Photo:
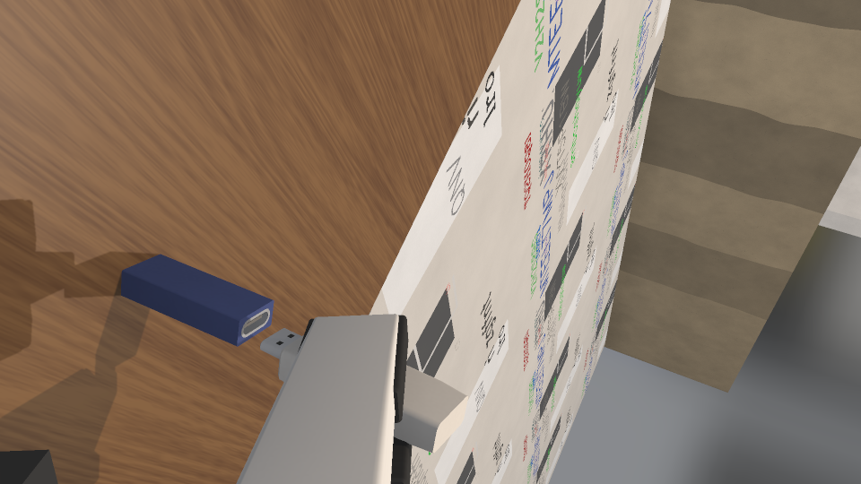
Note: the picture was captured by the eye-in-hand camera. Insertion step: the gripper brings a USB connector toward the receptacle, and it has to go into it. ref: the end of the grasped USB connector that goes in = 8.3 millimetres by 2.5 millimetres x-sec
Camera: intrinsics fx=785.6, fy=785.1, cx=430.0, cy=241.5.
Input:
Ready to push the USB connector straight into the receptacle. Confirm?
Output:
Not yet. Swing the USB connector's rear end 2° toward the top of the picture and 4° to the far side, pivoting on its leading end. Twist it 2° clockwise, as seen from its rear end. Shift the USB connector 1.7 mm toward the top of the picture and 2.4 mm to the far side. Then push it straight in.
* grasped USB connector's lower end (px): (272, 338)
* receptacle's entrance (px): (255, 322)
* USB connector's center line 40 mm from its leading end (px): (438, 417)
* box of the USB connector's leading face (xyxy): [259, 327, 284, 349]
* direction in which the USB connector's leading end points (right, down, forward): [-0.86, -0.33, 0.39]
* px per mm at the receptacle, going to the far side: 2.2
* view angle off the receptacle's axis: 62°
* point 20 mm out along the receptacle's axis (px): (335, 356)
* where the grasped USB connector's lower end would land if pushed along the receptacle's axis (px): (247, 328)
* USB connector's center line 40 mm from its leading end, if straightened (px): (444, 412)
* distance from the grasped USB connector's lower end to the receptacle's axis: 2.9 mm
